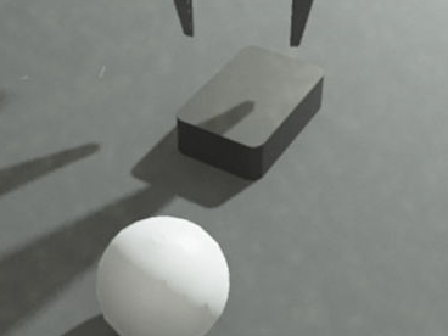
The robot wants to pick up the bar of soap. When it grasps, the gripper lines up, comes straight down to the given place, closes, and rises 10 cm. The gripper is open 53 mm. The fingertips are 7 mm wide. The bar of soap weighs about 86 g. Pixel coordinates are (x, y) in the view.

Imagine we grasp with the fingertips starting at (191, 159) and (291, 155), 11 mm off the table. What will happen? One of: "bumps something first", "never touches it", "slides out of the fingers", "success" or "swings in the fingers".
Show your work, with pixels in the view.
Way in: clear.
The fingers overlap it by 13 mm from their tips.
They meet a corner or a slope.
That's too steep for friction to hold.
Answer: slides out of the fingers
